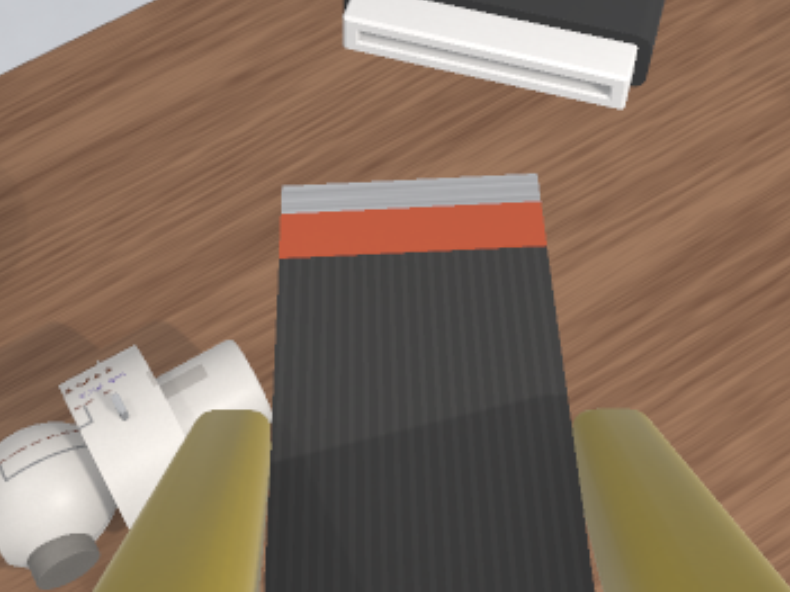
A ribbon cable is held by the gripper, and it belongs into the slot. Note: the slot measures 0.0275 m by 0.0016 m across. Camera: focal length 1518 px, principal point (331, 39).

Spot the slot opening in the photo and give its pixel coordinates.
(481, 64)

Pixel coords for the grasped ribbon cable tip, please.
(409, 182)

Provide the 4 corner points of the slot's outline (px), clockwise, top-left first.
(358, 32), (609, 87), (608, 97), (358, 42)

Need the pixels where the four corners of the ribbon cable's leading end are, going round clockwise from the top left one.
(286, 186), (532, 173), (532, 178), (287, 190)

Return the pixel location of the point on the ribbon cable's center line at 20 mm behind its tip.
(416, 332)

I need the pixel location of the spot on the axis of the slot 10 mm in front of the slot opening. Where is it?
(457, 134)

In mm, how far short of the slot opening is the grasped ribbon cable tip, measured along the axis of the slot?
13.7 mm

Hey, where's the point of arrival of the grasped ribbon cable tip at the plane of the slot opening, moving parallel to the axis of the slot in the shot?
(443, 85)

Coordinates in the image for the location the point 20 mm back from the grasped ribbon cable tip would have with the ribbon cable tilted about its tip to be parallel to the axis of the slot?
(352, 343)

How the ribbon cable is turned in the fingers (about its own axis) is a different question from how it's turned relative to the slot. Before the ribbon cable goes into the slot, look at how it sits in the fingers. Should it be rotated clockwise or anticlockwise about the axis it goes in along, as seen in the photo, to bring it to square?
It should be rotated clockwise.

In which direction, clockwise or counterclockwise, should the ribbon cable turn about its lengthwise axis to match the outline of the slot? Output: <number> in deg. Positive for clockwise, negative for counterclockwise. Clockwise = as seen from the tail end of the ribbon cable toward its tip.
4

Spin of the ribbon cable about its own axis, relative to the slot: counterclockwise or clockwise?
counterclockwise

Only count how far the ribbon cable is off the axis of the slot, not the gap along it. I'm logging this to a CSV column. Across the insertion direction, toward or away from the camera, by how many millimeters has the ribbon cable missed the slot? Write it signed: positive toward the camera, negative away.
-5.5

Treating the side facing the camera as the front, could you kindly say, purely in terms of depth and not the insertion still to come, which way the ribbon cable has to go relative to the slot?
Toward the front

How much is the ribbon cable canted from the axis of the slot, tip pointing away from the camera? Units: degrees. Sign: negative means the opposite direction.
12

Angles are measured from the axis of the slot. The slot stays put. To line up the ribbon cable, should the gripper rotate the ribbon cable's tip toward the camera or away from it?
Rotate the tip 12° toward the camera.

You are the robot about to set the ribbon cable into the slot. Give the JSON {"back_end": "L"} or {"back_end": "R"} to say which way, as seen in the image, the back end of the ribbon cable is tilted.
{"back_end": "R"}

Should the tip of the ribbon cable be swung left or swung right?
It should be swung right.

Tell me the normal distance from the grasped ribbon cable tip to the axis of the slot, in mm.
6.3
